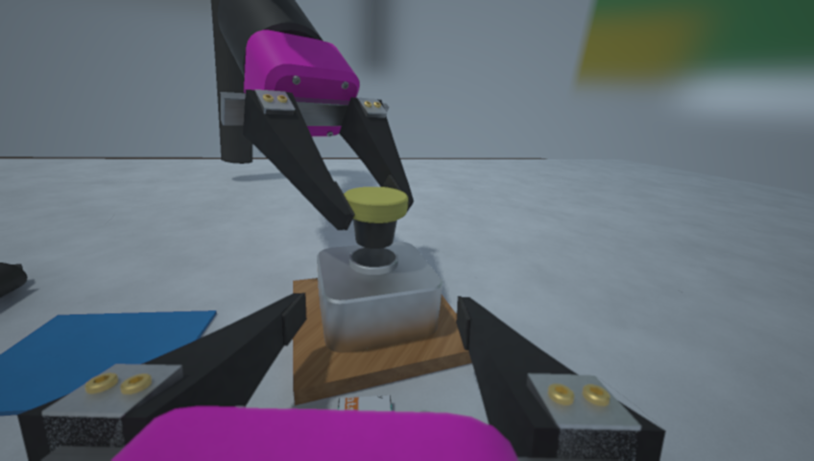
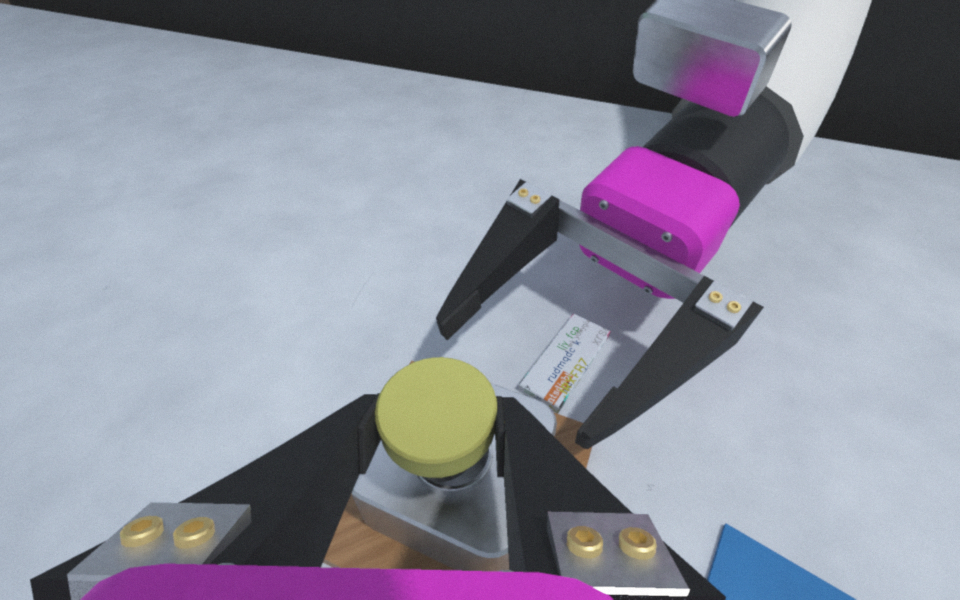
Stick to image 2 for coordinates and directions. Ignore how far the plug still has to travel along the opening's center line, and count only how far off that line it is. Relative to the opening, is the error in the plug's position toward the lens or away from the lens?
Toward the lens
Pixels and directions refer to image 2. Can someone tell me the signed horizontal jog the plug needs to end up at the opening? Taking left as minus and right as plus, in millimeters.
+3.7 mm
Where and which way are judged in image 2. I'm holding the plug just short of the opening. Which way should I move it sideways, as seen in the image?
Right.
